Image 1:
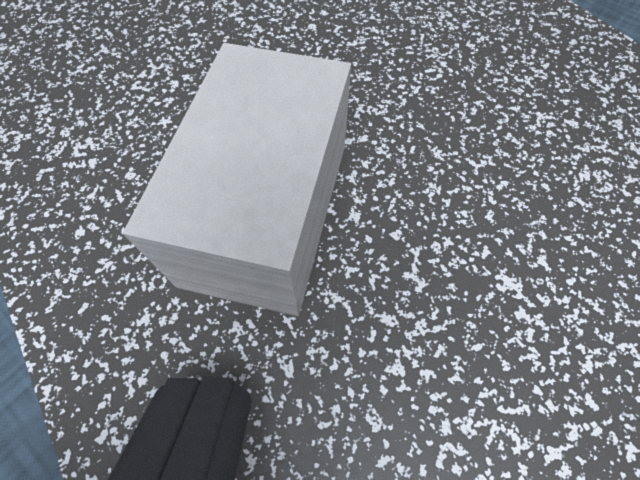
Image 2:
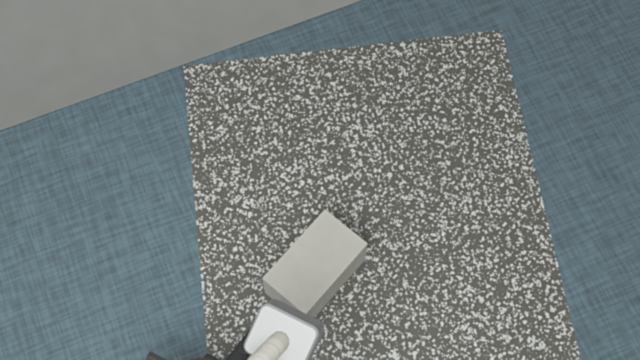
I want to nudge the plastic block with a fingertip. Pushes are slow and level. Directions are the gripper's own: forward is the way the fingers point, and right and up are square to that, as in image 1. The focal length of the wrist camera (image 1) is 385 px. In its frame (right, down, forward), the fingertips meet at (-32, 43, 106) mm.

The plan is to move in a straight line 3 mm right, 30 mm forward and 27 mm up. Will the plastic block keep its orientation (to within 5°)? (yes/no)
yes

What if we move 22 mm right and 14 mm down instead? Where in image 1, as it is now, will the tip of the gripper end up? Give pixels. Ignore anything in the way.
(284, 435)
